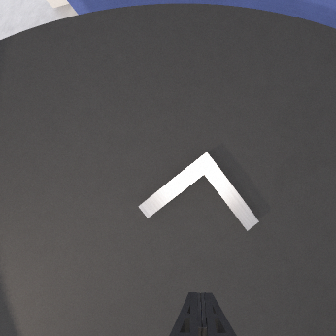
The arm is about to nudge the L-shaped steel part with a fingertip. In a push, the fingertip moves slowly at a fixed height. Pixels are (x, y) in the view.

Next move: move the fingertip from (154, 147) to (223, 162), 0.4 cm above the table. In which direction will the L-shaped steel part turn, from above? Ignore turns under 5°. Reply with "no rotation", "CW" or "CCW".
CW
